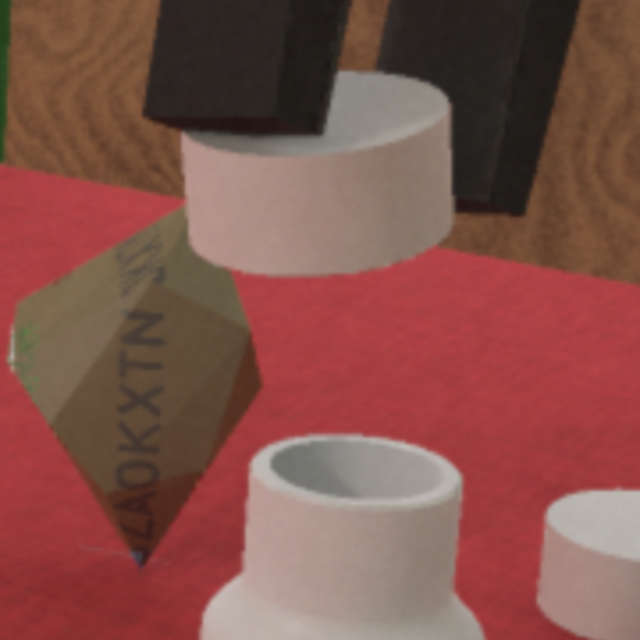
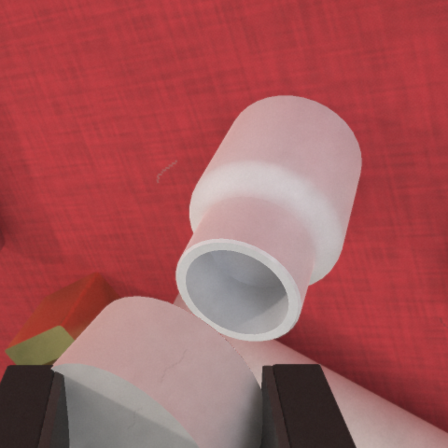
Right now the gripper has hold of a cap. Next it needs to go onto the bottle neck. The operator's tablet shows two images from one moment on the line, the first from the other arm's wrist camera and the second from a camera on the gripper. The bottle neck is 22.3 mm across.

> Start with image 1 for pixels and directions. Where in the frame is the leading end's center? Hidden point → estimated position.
x=320, y=230

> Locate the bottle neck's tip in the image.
x=356, y=468

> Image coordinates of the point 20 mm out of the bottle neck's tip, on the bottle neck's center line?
x=371, y=287

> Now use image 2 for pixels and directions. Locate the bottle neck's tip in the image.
x=235, y=293

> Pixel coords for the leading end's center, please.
x=176, y=378

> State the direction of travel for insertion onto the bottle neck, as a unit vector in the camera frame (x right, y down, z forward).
[0.36, -0.44, 0.82]

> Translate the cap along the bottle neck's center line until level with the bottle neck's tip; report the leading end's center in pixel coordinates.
x=229, y=261

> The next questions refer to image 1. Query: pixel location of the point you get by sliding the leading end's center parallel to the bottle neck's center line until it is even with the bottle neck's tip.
x=303, y=452

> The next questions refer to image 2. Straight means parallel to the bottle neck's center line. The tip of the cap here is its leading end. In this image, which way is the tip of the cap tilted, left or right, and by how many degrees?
Right, 9 degrees

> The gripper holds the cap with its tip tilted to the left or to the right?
The tip is tilted to the right.

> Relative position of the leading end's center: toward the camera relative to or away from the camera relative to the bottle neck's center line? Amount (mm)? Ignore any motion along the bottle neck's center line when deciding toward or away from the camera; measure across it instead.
toward, 6 mm

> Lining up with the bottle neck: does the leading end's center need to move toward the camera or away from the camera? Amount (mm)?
away, 6 mm

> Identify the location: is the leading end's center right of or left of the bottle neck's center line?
left

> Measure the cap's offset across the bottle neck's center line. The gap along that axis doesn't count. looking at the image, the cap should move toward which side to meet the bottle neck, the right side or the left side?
the right side
